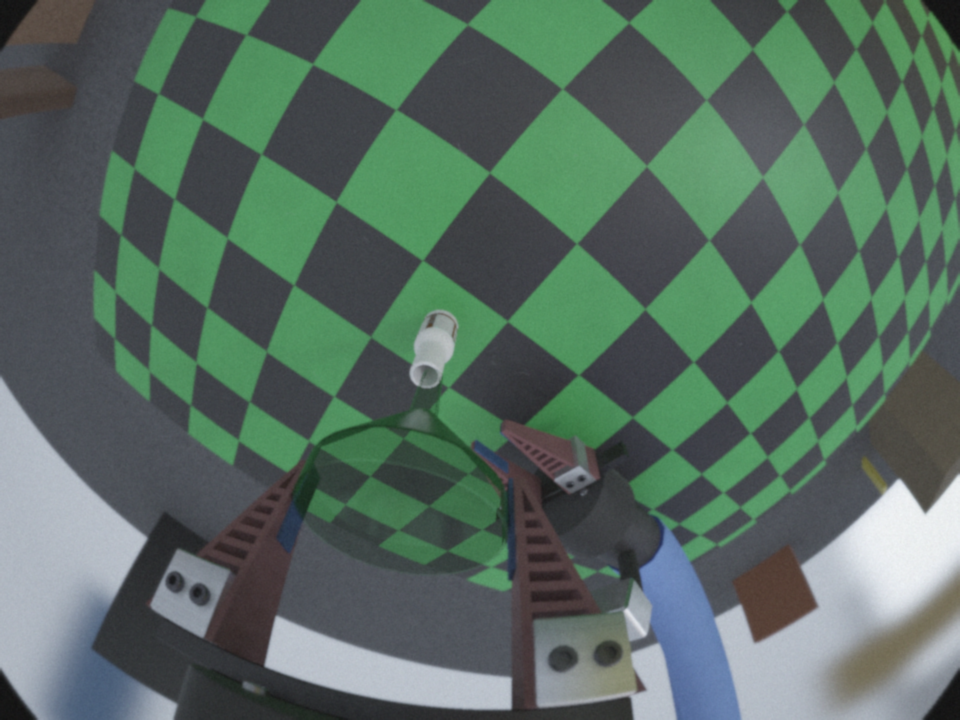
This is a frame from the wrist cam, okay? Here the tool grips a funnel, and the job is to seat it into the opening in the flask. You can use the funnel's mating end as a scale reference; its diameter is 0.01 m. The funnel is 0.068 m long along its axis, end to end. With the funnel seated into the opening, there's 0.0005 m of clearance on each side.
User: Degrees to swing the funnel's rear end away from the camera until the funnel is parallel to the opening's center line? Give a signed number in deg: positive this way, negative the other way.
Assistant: -1
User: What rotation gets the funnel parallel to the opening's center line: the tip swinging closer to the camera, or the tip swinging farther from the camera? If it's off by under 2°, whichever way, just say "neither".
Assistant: neither
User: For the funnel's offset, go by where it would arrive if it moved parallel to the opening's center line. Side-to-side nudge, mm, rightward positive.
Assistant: -3 mm
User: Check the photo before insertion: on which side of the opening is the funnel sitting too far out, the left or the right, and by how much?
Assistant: The right, 3 mm
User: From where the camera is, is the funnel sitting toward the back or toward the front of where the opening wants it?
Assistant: front
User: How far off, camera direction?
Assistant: 9 mm too close to the camera.
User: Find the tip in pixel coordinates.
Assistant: (432, 376)
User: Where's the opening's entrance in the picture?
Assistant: (425, 375)
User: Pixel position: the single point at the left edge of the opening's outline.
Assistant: (413, 372)
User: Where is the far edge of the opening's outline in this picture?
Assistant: (422, 385)
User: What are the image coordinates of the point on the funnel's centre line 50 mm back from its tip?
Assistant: (408, 477)
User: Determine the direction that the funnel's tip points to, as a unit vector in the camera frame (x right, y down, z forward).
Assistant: [0.03, -0.53, 0.85]
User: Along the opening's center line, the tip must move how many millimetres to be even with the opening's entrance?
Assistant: 12 mm
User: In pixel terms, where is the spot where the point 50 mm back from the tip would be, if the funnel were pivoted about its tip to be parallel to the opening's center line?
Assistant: (408, 474)
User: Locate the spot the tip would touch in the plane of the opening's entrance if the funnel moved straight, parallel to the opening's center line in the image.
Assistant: (436, 361)
